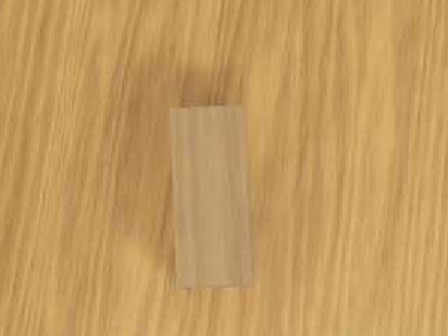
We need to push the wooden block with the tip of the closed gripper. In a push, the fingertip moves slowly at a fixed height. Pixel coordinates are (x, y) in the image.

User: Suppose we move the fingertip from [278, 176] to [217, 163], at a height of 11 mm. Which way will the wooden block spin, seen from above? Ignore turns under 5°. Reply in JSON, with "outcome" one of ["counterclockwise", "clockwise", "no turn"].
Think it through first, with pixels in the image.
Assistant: In the image, it goes mostly left.
The center of mass is at [210, 200].
The push's line passes above the center of mass.
Pushing left, above the center of mass, turns it counterclockwise.
Answer: {"outcome": "counterclockwise"}
